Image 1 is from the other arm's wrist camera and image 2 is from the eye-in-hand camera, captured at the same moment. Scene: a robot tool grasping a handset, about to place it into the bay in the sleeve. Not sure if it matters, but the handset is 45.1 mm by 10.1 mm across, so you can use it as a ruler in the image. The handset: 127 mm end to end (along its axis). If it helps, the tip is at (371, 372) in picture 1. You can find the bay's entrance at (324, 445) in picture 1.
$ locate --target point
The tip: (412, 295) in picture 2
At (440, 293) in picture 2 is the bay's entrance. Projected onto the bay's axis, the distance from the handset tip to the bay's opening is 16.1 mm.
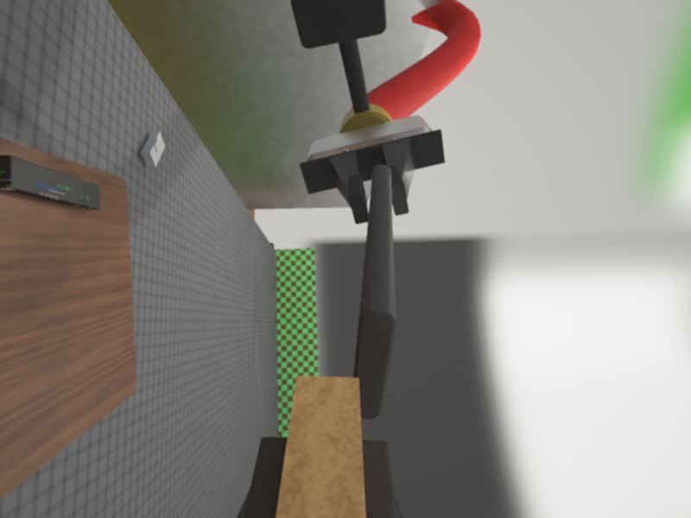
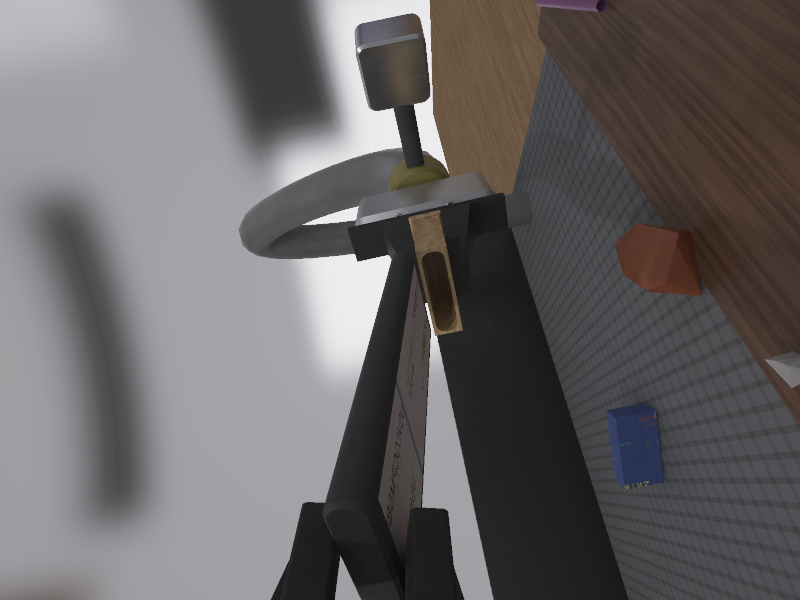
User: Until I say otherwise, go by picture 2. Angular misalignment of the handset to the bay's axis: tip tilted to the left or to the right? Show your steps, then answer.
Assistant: Tip at (412, 295)
50 mm back along its center line: (403, 359)
If it were straight, that would be at (418, 366)
The difference has a component of 13.5 px to the left
At about 2.77 px/mm, that's 13.5 / 2.77 = 4.9 mm
Its rear end leans asin(4.9 / 50) = 6° that way, so its tip points to the right
So: Right
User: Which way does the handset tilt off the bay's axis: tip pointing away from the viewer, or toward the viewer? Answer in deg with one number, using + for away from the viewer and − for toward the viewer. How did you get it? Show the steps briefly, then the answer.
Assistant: Tip at (412, 295)
50 mm back along its center line: (403, 359)
If it were straight, that would be at (418, 366)
The difference has a component of 7.8 px toward the viewer
At about 2.18 px/mm, that's 7.8 / 2.18 = 3.6 mm
Its rear end leans asin(3.6 / 50) = 4° that way, so its tip points away from the viewer
So: 4
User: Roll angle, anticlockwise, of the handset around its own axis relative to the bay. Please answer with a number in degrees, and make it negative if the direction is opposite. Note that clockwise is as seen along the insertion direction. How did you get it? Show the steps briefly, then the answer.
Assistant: Across its tip, its midline runs from (403, 297) to (421, 294)
Matched to the bay, that would run from (403, 297) to (421, 294)
So it's rolled about 0°
So: 0
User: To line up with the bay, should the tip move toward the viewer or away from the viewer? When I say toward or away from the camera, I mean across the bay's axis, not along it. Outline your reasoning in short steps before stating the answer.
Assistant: Picture 2: tip at (412, 295), bay at (440, 293)
Picture 1: tip at (371, 372), bay at (324, 445)
Let g be the gap along the axis, d the offset away from picture 2's camera, and s the offset to the right in picture 2
s ≈ -13.4 mm
In picture 2 it looks -1.3 mm out along the axis: 0.51 g + 0.86 d + 0.05 s = -1.3
In picture 1 it looks 19.7 mm out along the axis: 0.8 g - 0.6 d - 0.05 s = 19.7
Solving: g = 16.1 mm, d = -10.3 mm
So: Away
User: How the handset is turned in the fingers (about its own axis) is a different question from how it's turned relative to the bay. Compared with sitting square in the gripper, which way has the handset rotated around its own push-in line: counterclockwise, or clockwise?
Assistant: It has rotated counterclockwise, by 17 degrees.
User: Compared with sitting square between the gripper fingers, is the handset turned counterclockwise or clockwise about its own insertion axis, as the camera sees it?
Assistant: Counterclockwise
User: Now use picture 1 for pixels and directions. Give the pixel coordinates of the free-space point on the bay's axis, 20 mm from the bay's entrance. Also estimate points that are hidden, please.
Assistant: (327, 389)
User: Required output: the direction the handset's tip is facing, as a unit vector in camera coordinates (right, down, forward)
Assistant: [-0.09, 0.52, -0.85]
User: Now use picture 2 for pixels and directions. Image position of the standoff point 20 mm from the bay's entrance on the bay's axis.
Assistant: (444, 315)
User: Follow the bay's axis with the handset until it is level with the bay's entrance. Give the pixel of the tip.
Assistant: (410, 279)
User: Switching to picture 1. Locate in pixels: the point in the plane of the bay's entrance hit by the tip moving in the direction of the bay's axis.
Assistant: (375, 417)
